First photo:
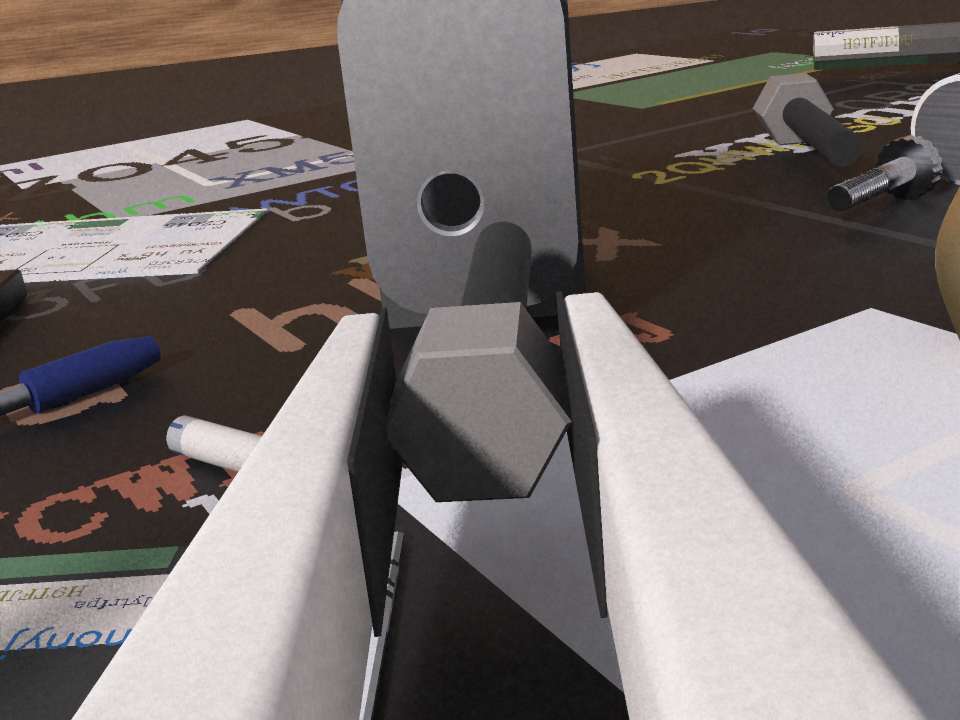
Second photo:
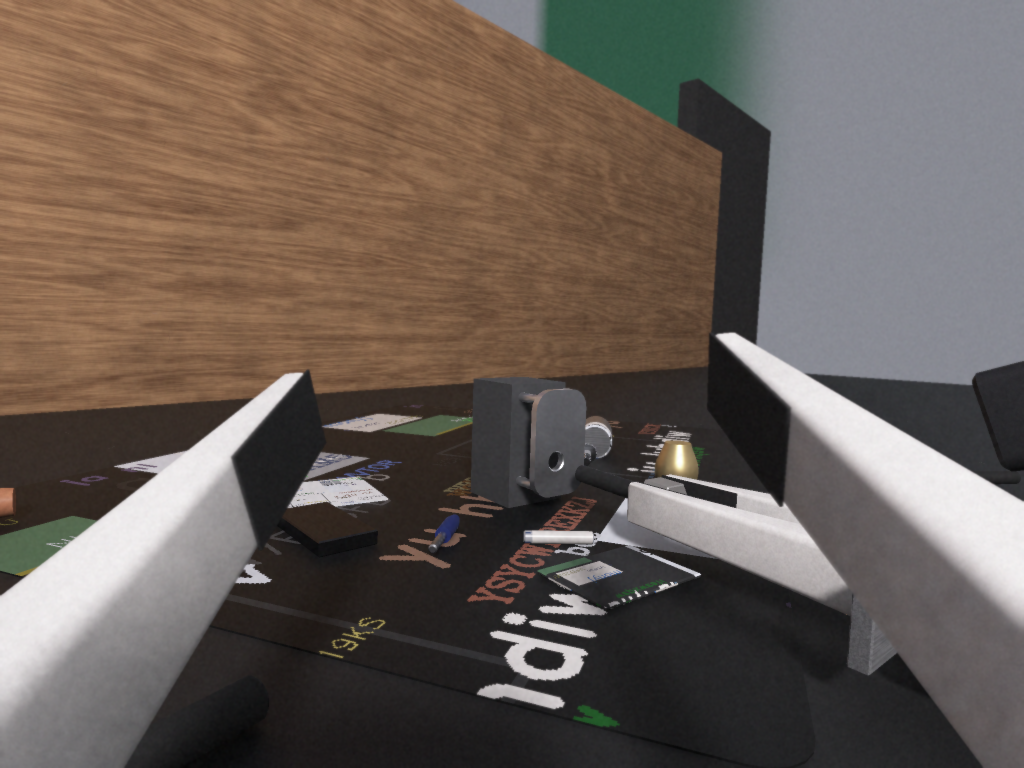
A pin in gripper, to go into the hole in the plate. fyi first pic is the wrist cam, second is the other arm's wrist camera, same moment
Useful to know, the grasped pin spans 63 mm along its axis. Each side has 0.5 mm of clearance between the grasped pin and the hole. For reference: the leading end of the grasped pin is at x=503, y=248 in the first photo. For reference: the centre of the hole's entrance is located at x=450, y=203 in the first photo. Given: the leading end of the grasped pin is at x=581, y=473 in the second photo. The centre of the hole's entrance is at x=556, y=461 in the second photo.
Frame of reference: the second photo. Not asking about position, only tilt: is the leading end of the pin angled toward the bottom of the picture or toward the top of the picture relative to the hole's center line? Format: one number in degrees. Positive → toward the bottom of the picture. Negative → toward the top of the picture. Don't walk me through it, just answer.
-1

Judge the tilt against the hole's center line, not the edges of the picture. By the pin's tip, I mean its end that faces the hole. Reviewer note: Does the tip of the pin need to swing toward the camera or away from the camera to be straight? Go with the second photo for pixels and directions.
The tip needs to swing 2° toward the camera.

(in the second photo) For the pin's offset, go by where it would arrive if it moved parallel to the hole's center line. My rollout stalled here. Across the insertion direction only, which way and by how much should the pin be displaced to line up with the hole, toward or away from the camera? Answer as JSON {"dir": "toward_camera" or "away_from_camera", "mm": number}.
{"dir": "toward_camera", "mm": 9.5}

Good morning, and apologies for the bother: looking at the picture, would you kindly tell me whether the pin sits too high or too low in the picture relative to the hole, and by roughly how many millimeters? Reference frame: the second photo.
Too low, by 2.3 mm

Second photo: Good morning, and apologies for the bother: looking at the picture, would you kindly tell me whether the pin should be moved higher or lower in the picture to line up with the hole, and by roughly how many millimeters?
Higher, by 2.3 mm
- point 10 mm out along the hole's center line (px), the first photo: x=447, y=219
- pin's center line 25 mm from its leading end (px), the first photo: x=494, y=304
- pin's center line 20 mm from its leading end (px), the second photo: x=607, y=482
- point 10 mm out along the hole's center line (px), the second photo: x=569, y=465
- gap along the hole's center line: 10.9 mm
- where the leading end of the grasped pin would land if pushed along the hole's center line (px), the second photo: x=567, y=469
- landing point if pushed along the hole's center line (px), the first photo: x=503, y=229
